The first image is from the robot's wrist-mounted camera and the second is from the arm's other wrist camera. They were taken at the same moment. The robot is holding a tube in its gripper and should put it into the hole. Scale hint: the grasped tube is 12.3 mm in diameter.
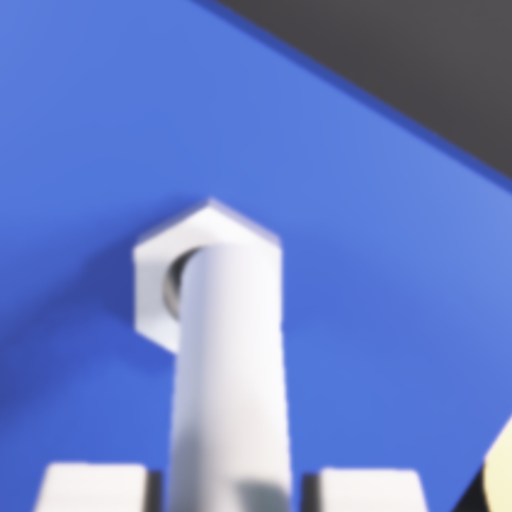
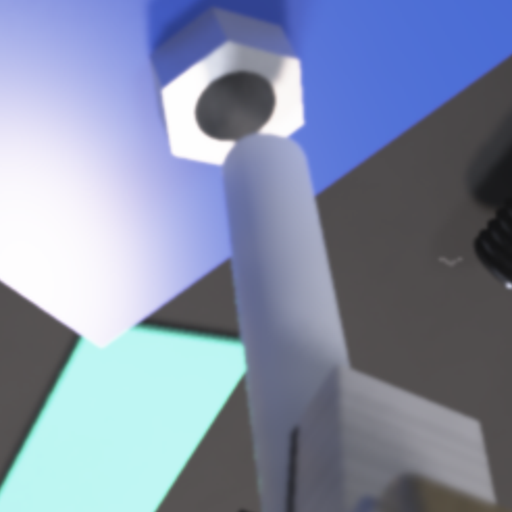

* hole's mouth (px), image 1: [207, 290]
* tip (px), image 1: [228, 284]
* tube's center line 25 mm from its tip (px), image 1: [229, 376]
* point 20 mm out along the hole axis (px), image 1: [204, 327]
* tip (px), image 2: [264, 168]
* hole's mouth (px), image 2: [235, 107]
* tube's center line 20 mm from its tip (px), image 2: [278, 257]
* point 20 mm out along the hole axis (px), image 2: [275, 195]
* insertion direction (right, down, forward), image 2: [-0.33, -0.70, 0.63]
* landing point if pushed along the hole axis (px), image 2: [245, 128]
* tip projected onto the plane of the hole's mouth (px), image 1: [229, 269]
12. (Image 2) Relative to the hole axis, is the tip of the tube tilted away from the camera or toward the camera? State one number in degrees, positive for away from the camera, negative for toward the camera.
8
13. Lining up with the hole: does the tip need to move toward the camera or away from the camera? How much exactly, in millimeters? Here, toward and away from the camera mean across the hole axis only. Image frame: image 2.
4.2 mm toward
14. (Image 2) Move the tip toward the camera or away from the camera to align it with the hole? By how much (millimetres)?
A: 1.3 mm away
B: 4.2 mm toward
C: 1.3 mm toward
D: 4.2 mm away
B
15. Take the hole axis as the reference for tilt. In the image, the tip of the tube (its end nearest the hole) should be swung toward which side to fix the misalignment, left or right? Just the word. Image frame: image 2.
left
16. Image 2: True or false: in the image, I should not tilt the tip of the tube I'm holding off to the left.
False
